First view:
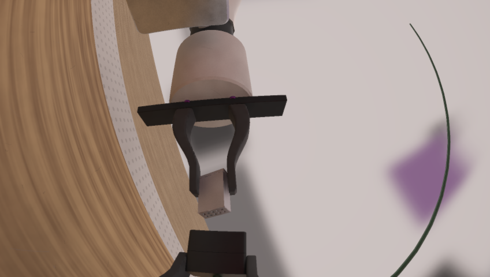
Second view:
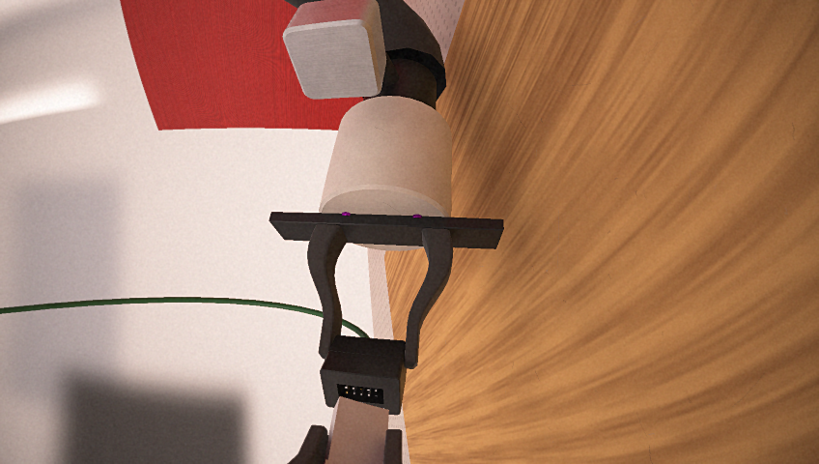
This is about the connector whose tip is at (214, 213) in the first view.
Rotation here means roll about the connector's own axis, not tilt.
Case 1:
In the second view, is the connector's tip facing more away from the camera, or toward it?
Away
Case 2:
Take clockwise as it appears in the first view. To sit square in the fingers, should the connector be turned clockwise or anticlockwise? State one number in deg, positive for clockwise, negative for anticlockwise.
22
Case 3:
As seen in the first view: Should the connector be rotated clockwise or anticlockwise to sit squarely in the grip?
Clockwise
